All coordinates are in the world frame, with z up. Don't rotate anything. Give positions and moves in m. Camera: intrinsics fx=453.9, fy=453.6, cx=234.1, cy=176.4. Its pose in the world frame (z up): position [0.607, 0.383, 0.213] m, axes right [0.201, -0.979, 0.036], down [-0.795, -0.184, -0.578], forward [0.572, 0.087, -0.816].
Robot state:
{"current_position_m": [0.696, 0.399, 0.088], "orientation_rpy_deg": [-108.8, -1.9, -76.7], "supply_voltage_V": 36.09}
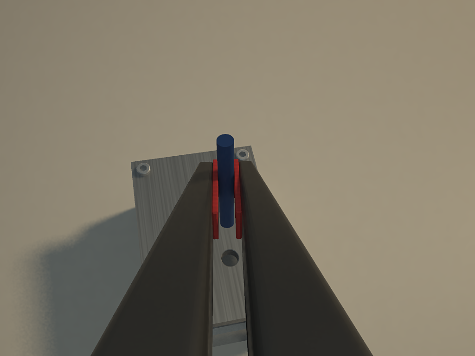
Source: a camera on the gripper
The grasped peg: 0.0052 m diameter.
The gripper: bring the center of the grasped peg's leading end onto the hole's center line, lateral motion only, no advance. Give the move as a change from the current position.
[-0.002, -0.003, 0.000]
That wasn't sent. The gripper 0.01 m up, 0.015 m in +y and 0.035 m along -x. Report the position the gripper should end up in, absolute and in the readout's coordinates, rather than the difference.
[0.661, 0.414, 0.098]
